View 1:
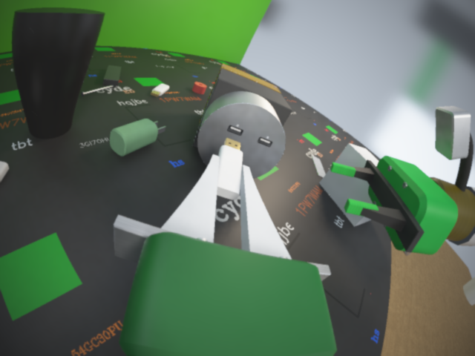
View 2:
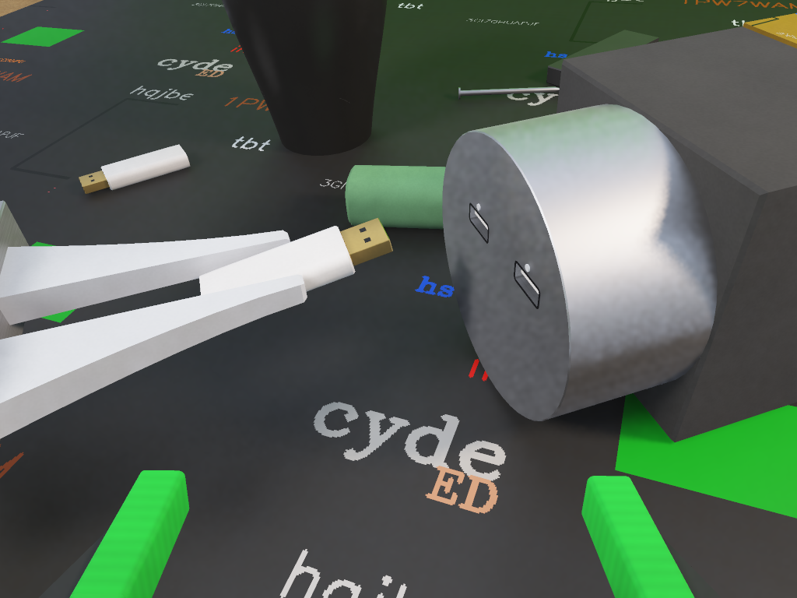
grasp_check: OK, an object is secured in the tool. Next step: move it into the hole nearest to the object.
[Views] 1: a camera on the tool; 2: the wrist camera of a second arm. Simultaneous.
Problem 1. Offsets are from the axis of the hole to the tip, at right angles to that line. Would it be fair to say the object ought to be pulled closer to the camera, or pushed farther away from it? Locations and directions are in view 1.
pushed
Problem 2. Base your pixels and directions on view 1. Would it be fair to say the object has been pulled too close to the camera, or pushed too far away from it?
pulled
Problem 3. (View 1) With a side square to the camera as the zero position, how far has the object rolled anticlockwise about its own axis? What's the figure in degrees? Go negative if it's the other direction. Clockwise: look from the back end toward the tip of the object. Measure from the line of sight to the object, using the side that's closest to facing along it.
-16
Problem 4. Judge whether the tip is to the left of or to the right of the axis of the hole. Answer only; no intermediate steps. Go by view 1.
left
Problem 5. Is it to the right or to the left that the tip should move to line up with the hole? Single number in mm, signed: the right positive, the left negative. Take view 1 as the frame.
2.4
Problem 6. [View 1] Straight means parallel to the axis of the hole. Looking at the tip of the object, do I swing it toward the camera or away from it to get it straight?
Away
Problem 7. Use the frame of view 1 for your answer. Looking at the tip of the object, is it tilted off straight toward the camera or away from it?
Toward
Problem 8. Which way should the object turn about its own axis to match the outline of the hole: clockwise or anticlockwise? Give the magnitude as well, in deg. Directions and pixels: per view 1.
0°
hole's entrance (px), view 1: [235, 130]
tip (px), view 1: [232, 142]
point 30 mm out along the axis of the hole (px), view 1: [235, 146]
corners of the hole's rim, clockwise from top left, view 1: [229, 125], [242, 130], [240, 135], [227, 130]
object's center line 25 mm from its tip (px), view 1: [229, 162]
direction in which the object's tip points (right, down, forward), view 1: [0.07, -0.72, 0.70]
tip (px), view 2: [385, 234]
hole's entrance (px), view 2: [478, 222]
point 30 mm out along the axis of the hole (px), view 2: [380, 245]
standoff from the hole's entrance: 27.4 mm
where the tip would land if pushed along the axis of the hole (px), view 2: [474, 213]
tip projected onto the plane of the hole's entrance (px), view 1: [232, 128]
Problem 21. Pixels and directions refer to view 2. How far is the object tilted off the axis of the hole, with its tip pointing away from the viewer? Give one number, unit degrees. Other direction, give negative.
-7
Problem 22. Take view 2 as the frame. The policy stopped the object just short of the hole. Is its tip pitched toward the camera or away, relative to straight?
Its tip is pitched toward the camera.
